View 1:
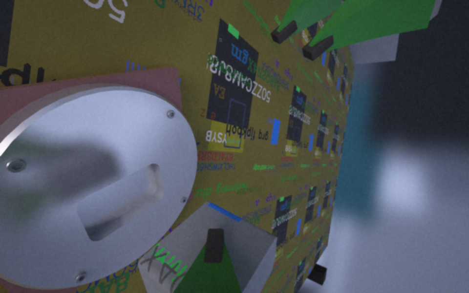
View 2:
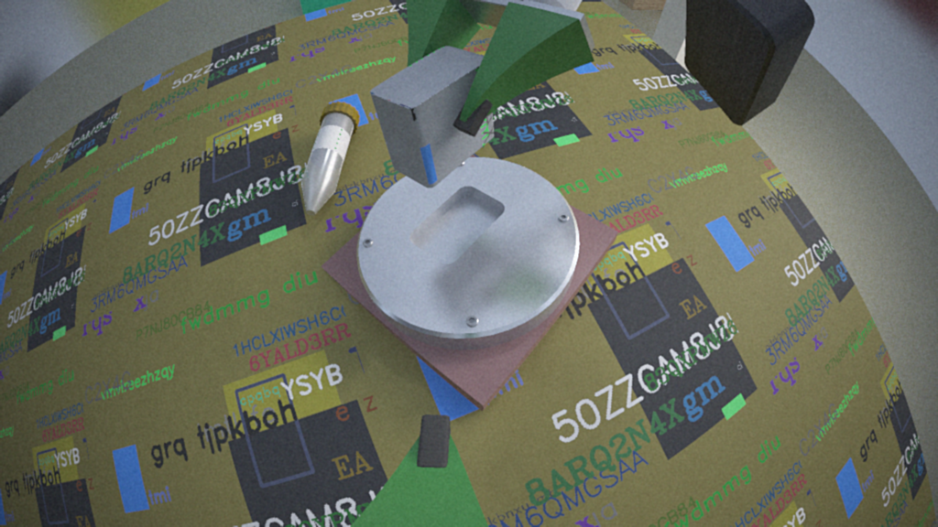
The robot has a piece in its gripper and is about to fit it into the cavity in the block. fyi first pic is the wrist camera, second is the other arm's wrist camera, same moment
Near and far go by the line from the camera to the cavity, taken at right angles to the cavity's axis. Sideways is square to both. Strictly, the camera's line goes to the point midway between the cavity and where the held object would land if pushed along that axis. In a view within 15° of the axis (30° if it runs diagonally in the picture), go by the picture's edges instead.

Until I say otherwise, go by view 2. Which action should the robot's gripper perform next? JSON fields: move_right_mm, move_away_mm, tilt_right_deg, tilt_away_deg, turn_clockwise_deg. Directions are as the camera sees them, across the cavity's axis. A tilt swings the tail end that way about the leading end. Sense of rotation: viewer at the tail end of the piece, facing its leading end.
{"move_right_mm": 0.3, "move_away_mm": -2.0, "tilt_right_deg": 0, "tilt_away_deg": 0, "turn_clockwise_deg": 0}
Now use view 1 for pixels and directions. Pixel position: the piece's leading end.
(182, 242)
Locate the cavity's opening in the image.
(128, 199)
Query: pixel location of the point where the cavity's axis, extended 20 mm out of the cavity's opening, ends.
(146, 212)
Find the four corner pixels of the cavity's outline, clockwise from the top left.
(72, 203), (158, 160), (165, 196), (92, 245)
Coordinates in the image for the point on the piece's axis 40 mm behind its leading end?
(245, 289)
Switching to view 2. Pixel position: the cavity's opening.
(457, 222)
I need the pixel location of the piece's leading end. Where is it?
(444, 150)
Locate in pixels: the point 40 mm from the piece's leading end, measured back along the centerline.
(431, 79)
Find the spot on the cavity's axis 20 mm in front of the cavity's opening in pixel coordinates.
(453, 198)
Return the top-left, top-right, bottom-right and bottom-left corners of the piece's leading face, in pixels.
(390, 167), (456, 117), (496, 134), (430, 190)
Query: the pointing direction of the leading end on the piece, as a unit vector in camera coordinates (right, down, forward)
[0.09, 0.54, 0.84]
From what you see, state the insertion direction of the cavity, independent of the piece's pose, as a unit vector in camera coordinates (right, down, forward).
[0.09, 0.55, 0.83]
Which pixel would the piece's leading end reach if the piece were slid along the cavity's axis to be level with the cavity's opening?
(456, 219)
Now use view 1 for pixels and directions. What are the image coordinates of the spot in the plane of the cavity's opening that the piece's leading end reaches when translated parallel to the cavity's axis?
(127, 202)
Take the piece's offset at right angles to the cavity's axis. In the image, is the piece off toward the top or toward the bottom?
Bottom
